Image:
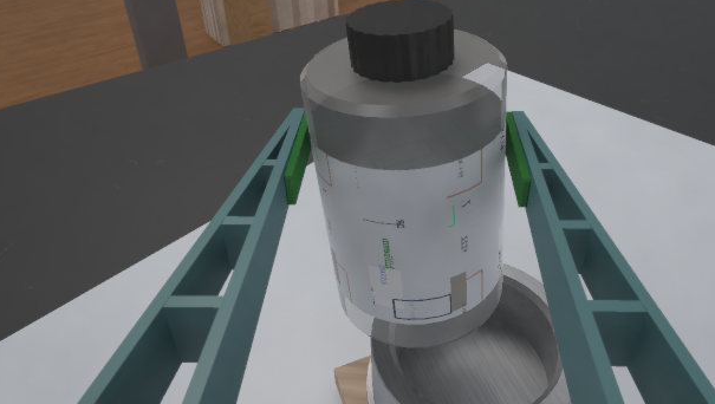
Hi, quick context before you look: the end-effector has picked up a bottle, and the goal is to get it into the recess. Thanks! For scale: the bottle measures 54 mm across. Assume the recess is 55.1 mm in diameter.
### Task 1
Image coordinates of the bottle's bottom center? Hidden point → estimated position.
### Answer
[420, 283]

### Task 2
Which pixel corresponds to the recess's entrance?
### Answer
[475, 334]

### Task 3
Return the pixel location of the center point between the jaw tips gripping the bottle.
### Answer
[408, 122]

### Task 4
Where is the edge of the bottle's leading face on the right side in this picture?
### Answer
[496, 286]

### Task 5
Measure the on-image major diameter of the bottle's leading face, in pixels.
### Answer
150 px

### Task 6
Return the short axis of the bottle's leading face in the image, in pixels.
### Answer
113 px

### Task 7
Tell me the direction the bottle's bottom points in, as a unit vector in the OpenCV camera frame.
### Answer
[0.06, 0.87, 0.49]

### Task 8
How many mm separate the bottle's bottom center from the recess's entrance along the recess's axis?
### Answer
16 mm

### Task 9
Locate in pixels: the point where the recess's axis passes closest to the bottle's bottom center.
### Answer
[479, 301]

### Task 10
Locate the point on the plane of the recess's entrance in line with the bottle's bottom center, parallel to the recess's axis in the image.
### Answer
[419, 315]

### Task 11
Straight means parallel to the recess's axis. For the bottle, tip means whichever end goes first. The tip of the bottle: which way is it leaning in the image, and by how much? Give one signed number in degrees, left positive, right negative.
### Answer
-5°

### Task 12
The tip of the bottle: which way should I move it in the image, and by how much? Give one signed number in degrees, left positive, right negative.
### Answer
5°

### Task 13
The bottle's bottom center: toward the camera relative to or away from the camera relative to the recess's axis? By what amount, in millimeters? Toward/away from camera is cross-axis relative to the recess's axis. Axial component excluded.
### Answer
Away, 5 mm

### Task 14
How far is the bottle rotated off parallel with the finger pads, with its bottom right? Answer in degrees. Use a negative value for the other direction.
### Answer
5

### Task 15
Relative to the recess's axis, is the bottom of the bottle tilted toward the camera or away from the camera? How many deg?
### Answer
Toward, 2°

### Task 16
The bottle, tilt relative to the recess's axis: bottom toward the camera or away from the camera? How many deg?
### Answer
Toward, 2°

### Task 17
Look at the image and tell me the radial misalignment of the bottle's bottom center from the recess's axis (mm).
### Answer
20 mm

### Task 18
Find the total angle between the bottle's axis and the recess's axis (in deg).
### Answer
5°
